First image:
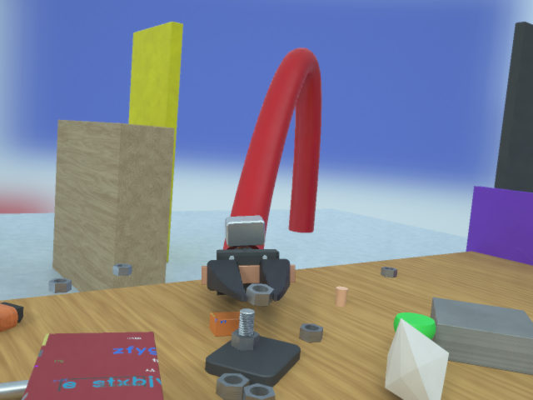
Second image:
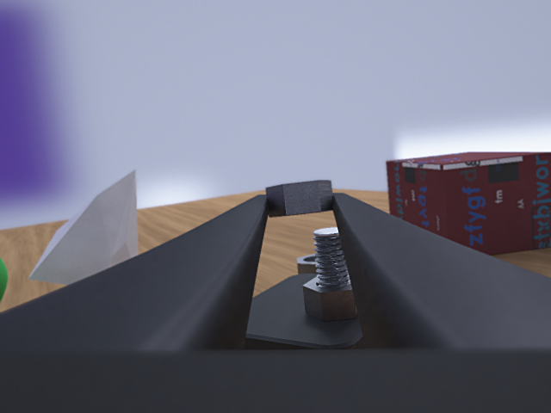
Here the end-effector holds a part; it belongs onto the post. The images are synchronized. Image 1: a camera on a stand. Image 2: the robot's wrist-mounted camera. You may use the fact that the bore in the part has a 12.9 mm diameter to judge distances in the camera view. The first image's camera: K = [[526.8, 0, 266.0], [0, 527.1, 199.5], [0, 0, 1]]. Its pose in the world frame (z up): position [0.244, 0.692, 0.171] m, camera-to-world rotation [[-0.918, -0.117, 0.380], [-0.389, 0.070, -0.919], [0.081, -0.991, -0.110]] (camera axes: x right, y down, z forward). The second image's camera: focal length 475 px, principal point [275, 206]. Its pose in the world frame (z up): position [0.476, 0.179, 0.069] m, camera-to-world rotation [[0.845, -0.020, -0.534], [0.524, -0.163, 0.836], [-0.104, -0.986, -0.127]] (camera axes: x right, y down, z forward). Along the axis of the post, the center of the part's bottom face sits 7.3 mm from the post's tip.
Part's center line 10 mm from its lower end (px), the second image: [298, 184]
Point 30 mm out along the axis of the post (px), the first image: [250, 273]
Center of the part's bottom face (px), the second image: [301, 214]
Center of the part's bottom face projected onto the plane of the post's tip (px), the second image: [303, 235]
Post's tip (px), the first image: [247, 310]
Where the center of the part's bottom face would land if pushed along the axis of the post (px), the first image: [258, 309]
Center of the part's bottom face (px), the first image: [259, 300]

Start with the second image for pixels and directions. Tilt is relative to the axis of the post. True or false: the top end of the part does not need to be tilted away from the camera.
True

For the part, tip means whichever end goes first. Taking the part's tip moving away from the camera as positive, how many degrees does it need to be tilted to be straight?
7.8°
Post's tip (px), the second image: [329, 230]

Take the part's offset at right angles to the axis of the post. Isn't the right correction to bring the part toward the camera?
No

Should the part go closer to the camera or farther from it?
Farther
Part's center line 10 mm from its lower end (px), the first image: [260, 289]
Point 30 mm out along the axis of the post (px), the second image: [321, 143]
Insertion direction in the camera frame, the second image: [0.10, 0.99, 0.13]

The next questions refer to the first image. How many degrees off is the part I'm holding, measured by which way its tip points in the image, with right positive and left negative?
-1.8°

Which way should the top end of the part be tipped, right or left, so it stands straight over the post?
It should be tipped left.
